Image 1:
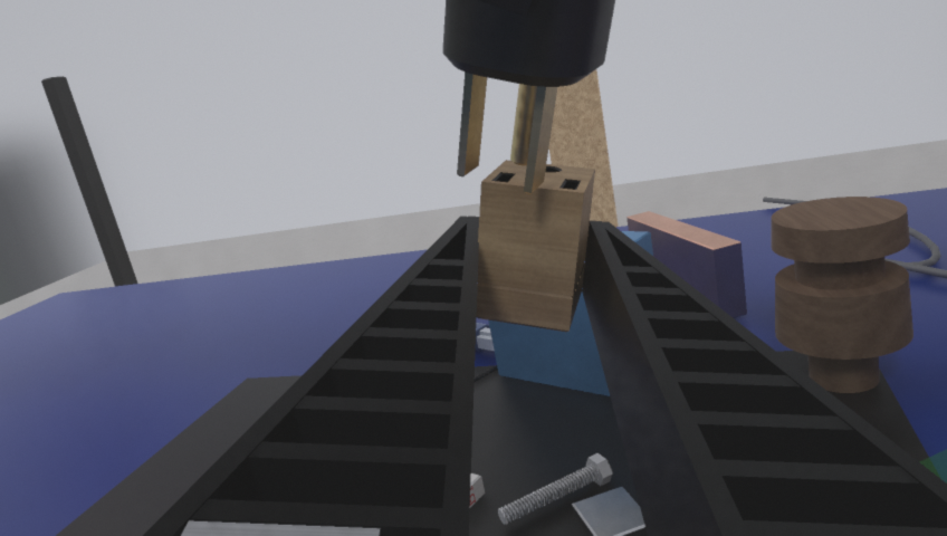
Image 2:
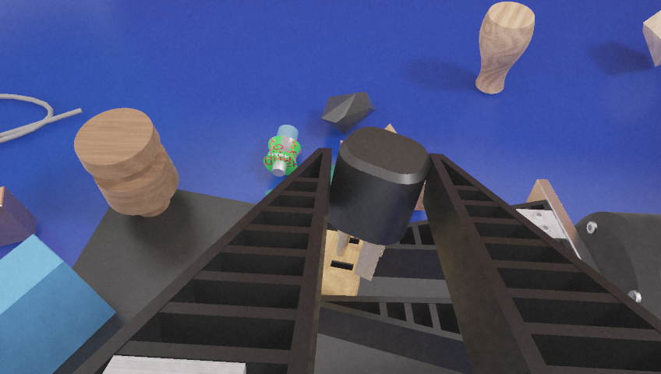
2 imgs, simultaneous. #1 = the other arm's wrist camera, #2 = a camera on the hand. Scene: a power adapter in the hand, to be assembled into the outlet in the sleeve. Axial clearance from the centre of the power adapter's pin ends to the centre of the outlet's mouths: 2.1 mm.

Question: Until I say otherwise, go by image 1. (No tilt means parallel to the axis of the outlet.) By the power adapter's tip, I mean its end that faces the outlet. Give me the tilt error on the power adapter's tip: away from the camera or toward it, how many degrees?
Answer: Away from the camera, 8°
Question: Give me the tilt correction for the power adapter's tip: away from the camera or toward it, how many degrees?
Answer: Toward the camera, 8°
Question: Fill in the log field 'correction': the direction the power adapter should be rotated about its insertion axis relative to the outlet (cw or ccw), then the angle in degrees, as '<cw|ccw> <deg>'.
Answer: ccw 9
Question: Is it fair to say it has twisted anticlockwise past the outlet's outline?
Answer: No
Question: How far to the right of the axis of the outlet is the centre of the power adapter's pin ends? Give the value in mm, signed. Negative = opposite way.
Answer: -6
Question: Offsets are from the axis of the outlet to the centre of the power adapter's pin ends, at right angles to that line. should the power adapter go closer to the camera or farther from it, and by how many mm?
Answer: farther from the camera, 8 mm
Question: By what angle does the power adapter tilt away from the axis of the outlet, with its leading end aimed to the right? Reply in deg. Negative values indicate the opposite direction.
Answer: -3
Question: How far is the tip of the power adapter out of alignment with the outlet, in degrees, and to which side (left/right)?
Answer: 3 degrees, left
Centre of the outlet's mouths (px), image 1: x=541, y=174
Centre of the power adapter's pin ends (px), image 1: x=510, y=171
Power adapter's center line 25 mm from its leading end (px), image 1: x=527, y=30
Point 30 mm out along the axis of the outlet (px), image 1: x=555, y=11
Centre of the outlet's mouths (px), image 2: x=331, y=249
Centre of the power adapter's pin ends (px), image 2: x=354, y=259
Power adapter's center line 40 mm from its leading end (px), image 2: x=382, y=166
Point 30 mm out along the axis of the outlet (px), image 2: x=334, y=186
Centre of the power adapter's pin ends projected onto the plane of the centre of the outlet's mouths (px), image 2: x=354, y=263
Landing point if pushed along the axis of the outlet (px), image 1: x=510, y=182
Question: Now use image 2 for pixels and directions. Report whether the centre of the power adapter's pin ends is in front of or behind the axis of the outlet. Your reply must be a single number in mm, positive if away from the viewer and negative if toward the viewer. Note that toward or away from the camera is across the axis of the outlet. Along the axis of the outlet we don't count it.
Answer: -6
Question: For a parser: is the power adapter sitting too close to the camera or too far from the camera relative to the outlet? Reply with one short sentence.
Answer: It is too close to the camera.
